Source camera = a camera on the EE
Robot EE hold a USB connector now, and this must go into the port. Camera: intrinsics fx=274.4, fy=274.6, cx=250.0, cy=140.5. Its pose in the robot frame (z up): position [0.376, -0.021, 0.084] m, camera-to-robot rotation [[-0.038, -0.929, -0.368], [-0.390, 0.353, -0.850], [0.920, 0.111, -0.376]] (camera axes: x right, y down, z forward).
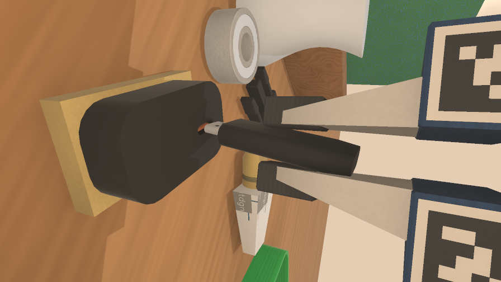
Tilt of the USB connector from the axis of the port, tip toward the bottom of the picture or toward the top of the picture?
Up
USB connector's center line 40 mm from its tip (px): (339, 157)
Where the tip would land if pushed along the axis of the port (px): (207, 126)
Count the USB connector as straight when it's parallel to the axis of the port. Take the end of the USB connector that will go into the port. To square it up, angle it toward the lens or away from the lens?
Toward the lens
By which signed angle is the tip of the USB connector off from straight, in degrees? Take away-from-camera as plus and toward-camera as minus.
+3°
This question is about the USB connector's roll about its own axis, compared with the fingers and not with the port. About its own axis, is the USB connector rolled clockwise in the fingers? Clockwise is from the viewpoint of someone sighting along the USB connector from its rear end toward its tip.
No
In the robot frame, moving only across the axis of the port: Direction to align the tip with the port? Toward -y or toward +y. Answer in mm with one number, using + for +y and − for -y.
1
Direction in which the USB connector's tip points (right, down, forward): [-0.88, -0.22, 0.42]
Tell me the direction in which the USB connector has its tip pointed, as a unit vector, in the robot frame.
[0.08, -0.09, -0.99]
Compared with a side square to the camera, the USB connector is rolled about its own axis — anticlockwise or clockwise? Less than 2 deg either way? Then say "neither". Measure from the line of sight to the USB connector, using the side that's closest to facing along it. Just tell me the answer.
Anticlockwise
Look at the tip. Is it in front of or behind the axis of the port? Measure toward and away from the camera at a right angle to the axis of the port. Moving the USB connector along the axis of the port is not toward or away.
Behind
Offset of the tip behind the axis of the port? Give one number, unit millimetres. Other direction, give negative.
1
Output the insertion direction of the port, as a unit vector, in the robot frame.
[0.00, 0.00, -1.00]
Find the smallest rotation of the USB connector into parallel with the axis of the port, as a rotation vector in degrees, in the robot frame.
[5, 5, 0]
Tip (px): (211, 126)
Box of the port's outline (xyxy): [197, 120, 212, 135]
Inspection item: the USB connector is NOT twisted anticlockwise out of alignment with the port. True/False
True
